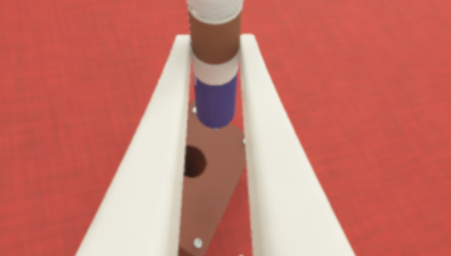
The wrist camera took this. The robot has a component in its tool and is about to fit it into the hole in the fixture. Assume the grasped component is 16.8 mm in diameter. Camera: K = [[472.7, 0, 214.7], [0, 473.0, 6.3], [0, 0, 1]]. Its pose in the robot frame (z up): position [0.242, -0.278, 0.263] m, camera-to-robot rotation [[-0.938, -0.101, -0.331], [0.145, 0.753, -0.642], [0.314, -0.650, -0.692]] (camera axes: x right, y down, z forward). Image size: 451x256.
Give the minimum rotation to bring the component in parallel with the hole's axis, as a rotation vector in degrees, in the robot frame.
[3, -19, 0]
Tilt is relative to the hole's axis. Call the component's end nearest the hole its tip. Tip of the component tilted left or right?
Right
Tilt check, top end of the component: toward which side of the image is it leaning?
Left
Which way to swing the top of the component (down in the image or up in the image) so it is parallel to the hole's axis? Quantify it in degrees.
up, 5.3°
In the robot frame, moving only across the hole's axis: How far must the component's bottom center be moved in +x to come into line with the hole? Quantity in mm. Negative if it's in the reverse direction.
0.7
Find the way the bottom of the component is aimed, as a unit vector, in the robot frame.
[-0.33, -0.04, -0.94]
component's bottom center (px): (215, 129)
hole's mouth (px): (190, 160)
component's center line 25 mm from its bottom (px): (215, 105)
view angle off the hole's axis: 29.1°
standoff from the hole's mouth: 38.5 mm
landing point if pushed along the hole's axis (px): (192, 164)
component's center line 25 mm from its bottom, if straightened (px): (234, 101)
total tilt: 19.2°
